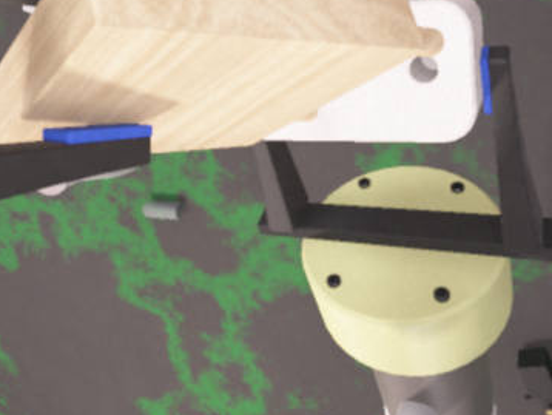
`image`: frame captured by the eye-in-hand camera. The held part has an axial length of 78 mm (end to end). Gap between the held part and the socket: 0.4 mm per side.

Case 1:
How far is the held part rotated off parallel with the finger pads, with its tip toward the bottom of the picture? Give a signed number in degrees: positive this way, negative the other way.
0

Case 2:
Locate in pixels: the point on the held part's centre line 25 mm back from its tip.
(286, 78)

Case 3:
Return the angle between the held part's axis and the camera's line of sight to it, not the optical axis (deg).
40°

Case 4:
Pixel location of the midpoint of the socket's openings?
(343, 73)

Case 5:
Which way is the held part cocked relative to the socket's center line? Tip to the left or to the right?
right

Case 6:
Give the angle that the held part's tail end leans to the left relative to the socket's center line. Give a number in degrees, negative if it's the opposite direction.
26

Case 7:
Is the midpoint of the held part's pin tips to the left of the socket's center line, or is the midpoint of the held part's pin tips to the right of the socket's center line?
right

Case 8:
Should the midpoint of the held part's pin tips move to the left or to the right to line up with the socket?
left

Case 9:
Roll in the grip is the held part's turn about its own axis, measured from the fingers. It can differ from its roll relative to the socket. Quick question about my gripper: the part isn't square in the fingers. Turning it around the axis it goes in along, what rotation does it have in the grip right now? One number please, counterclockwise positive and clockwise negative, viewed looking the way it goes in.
24°

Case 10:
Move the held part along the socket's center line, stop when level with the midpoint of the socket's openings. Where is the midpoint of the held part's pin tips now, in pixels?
(373, 73)

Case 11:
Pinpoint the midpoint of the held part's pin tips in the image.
(366, 79)

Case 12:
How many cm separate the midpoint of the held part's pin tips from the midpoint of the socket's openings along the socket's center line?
0.67 cm

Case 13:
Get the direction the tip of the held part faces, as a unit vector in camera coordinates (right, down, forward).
[0.77, -0.01, 0.64]

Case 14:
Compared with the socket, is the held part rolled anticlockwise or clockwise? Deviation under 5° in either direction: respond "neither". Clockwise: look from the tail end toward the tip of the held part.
anticlockwise

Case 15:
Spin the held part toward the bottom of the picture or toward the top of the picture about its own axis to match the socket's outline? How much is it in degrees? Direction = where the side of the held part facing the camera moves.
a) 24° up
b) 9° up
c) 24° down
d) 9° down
c

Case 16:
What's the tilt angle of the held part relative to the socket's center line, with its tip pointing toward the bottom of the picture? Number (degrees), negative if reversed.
10

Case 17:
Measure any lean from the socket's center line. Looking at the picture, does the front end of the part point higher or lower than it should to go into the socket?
lower
